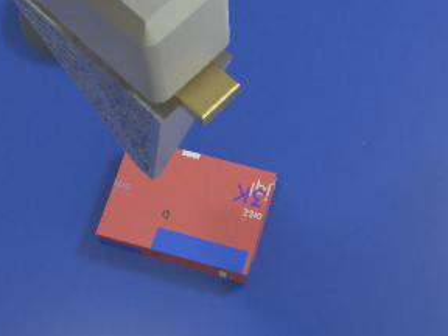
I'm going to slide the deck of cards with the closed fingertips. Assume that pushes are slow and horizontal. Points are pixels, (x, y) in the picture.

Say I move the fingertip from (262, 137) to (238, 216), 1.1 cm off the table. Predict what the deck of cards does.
It slides, and turns clockwise by about 30° (seen from above).
